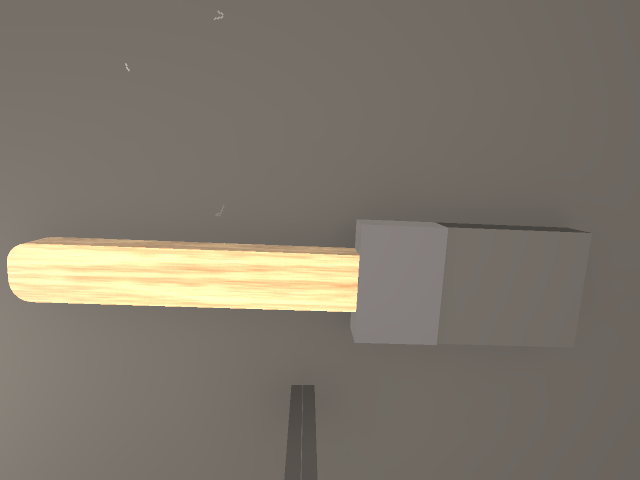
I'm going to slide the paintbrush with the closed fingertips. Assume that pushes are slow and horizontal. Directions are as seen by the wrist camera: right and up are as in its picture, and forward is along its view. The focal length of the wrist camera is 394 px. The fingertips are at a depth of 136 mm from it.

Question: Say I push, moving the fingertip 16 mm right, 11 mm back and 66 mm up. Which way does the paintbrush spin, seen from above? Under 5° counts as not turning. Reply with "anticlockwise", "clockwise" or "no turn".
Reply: clockwise
